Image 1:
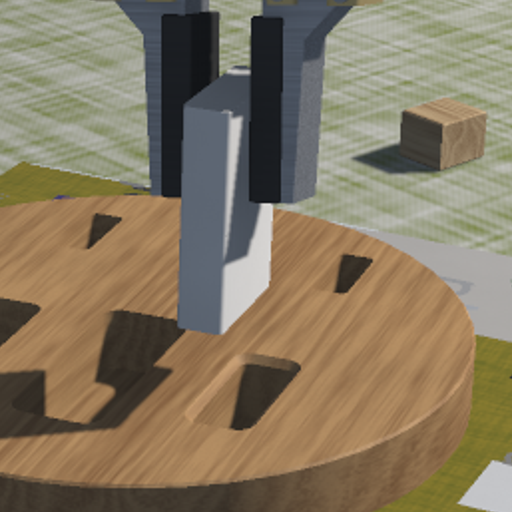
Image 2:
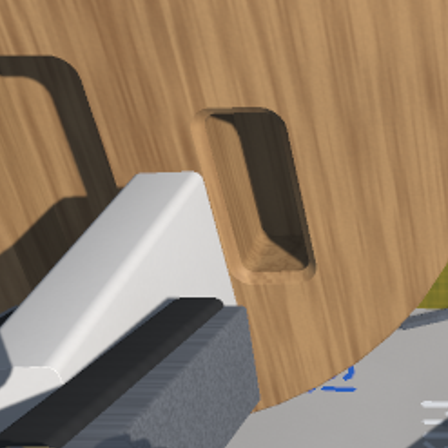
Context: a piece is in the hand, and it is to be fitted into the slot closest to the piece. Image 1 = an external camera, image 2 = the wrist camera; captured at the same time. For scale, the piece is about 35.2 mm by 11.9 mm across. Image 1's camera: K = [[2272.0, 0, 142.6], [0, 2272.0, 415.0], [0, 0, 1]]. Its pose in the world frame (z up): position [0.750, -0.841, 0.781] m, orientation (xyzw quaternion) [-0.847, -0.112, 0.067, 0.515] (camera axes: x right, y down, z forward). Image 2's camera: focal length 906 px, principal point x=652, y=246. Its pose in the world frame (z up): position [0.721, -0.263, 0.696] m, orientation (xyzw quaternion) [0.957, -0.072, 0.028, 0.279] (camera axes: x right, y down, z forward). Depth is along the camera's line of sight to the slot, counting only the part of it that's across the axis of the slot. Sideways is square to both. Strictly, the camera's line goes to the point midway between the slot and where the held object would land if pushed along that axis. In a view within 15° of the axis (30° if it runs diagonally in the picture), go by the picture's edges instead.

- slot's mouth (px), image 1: x=244, y=390
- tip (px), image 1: x=224, y=305
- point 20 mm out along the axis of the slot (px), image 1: x=245, y=317
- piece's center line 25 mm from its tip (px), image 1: x=227, y=209
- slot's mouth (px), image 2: x=256, y=201
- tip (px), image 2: x=190, y=258
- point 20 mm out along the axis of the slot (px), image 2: x=227, y=253
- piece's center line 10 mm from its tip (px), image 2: x=171, y=287
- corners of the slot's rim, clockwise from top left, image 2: x=198, y=117, x=273, y=116, x=309, y=275, x=241, y=278
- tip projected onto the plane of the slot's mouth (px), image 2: x=226, y=200
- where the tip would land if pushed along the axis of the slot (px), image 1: x=222, y=385

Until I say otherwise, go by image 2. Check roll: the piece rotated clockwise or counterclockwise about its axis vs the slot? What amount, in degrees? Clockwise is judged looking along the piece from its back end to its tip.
0°

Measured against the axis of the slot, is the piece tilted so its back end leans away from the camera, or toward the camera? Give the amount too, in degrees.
2° toward

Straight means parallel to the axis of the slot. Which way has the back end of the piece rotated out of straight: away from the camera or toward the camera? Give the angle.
Toward the camera, 2°

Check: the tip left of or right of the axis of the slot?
left

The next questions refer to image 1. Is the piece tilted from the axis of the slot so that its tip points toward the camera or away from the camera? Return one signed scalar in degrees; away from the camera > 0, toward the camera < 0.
-1

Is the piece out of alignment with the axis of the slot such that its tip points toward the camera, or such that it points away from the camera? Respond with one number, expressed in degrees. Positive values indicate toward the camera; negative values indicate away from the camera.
1
